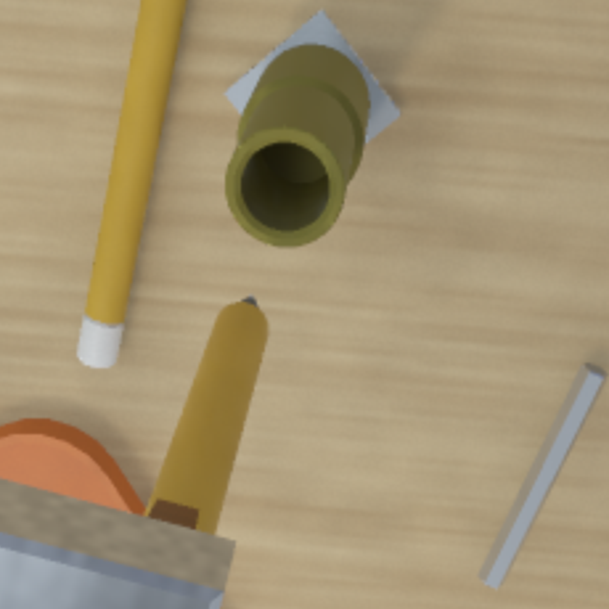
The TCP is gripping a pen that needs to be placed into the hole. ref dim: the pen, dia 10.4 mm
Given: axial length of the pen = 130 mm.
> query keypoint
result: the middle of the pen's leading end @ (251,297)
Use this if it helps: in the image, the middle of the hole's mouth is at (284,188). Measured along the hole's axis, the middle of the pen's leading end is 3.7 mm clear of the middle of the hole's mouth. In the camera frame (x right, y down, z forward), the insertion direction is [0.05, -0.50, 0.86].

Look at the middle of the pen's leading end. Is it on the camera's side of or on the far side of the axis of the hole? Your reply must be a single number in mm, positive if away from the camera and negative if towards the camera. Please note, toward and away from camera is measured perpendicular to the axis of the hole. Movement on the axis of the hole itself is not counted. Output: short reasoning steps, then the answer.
Leading end at (251,297), hole at (284,188)
Gap along the axis ≈ 3.7 mm
Pushed straight in, it lands at (253,291)
Its miss has a component of 106.6 px away from the camera
Scale that way ≈ 4.91 px/mm
Offset = 106.6 / 4.91 = 21.7 mm
Final answer: +21.7

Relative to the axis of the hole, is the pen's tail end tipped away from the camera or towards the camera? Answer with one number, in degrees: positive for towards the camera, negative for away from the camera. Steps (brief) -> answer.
Leading end at (251,297)
50 mm back along its center line: (221,394)
If it were straight, that would be at (220,394)
The difference has a component of 0.8 px towards the camera
At about 5.41 px/mm, that's 0.8 / 5.41 = 0.1 mm
Its tail end leans asin(0.1 / 50) = 0° that way
Final answer: 0

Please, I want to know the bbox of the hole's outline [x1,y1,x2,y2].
[240, 143, 329, 233]

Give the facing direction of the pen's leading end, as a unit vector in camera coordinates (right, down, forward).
[0.05, -0.50, 0.86]
